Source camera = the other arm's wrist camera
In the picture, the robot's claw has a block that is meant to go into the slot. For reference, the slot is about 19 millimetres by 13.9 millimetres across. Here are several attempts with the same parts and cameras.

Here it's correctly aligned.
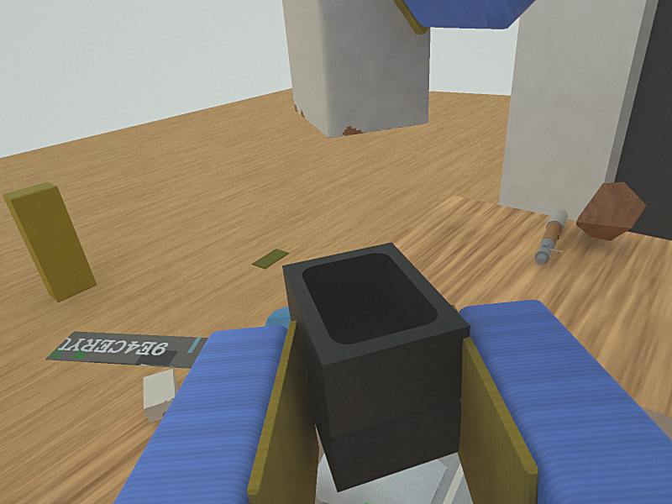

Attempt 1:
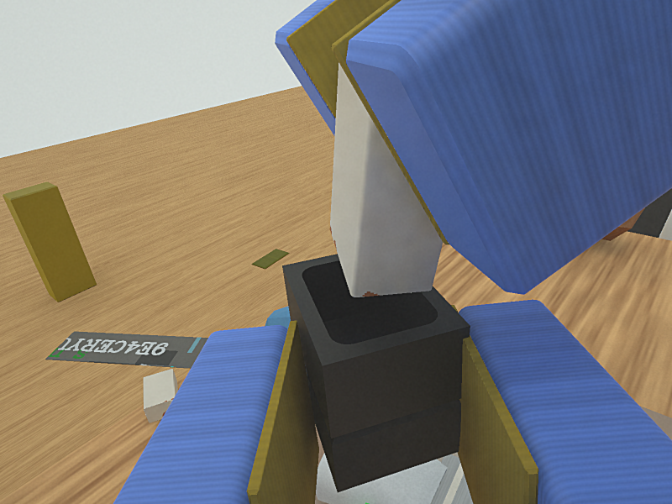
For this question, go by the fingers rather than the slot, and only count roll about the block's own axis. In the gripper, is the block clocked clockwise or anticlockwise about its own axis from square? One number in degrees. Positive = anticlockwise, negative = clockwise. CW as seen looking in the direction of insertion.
-6
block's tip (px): (376, 256)
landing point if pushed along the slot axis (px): (377, 282)
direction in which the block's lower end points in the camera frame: [-0.05, 0.80, 0.60]

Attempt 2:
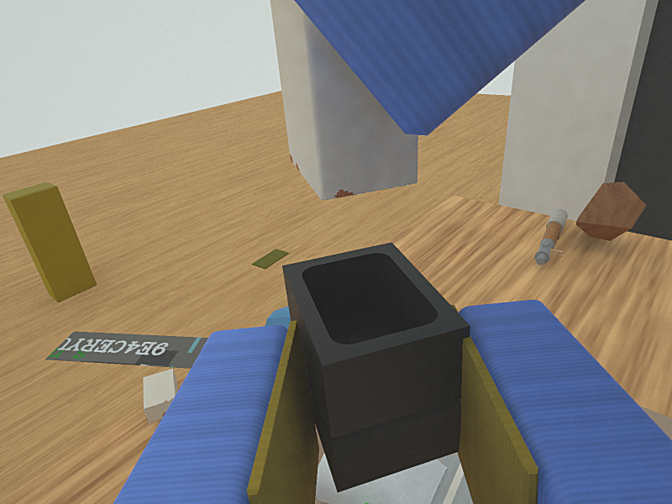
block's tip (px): (347, 169)
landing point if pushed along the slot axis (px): (355, 297)
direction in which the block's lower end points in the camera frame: [0.08, 0.87, 0.48]

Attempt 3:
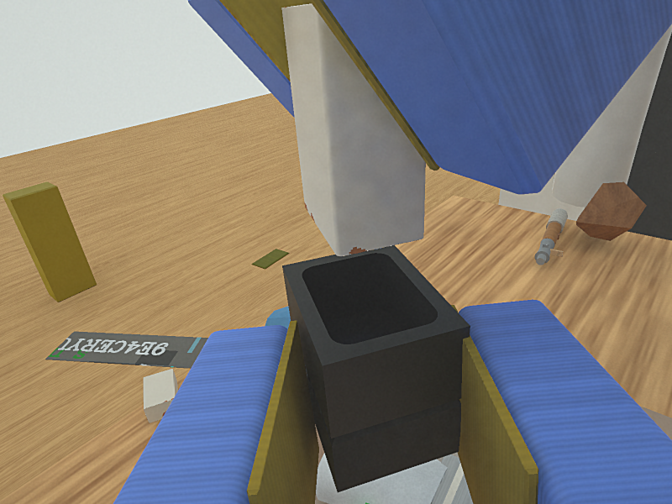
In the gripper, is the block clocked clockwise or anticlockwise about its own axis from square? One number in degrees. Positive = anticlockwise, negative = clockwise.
-15
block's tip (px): (358, 220)
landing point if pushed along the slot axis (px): (362, 292)
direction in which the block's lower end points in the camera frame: [0.07, 0.87, 0.49]

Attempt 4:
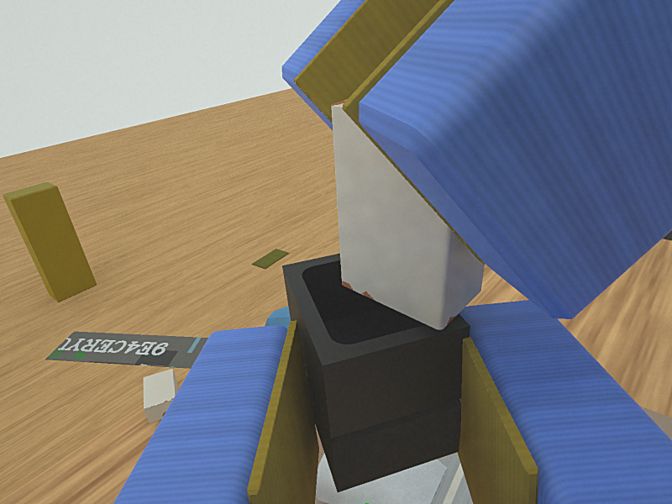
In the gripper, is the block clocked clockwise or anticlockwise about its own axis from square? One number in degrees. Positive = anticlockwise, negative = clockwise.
31
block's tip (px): (409, 287)
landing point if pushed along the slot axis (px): (409, 292)
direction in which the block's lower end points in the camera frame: [0.06, 0.86, 0.52]

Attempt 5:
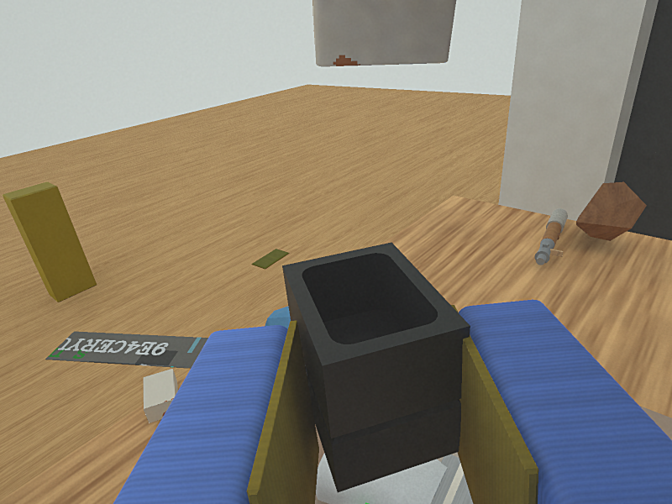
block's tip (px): (371, 39)
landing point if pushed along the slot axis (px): (380, 314)
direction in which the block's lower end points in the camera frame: [0.01, 0.77, 0.63]

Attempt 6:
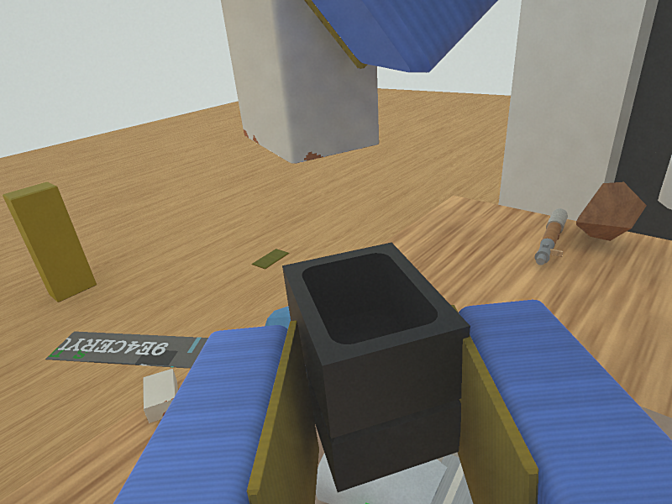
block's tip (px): (306, 139)
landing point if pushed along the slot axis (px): (322, 289)
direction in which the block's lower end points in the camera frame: [0.07, 0.87, 0.49]
